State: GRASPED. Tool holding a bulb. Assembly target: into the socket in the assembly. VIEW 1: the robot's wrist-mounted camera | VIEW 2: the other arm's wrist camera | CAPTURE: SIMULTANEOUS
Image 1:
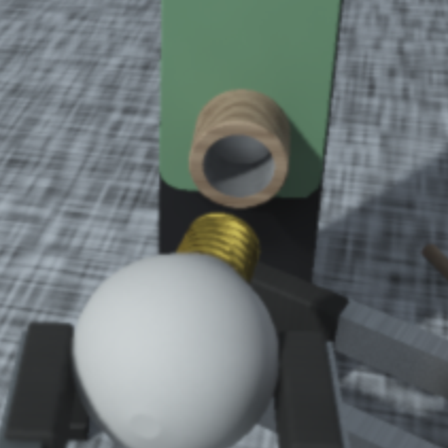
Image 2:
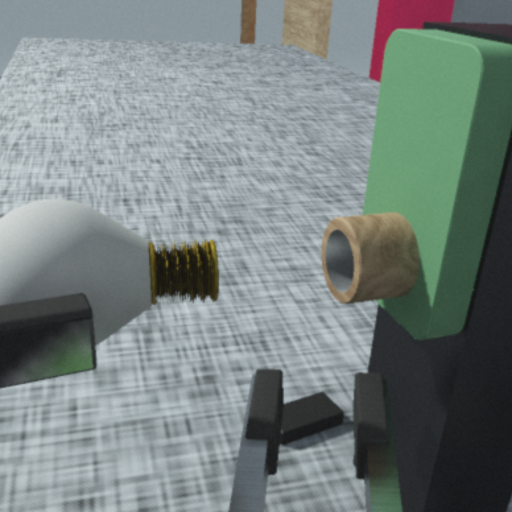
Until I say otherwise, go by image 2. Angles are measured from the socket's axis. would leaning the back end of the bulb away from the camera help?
no
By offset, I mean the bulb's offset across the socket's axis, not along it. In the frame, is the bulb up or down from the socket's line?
It's up from the line in the frame.
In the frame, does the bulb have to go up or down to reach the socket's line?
It has to go down in the frame.
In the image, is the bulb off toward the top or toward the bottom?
Top
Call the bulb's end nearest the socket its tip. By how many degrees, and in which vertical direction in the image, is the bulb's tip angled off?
4° down
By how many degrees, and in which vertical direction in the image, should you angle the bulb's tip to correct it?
4° up
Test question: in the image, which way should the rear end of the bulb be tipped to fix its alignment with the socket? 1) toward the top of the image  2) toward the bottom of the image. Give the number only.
2
